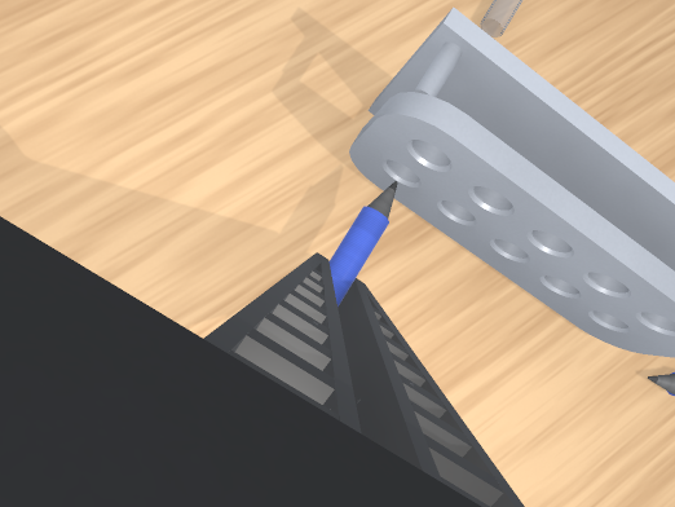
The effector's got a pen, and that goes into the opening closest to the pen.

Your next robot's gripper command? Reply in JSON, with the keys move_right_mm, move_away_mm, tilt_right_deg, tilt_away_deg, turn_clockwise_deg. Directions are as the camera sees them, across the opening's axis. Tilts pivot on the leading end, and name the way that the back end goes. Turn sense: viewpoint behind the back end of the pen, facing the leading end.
{"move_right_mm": 0.0, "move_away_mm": 0.0, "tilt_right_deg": 0, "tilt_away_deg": 0, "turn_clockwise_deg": 0}
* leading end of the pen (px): (396, 181)
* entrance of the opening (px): (401, 174)
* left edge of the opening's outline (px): (385, 164)
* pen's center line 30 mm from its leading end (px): (341, 271)
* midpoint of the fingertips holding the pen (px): (331, 281)
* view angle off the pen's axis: 69 degrees
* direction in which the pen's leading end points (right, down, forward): [0.52, -0.84, 0.14]
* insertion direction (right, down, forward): [0.52, -0.84, 0.14]
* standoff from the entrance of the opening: 3 mm
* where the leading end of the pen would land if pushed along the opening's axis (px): (401, 174)
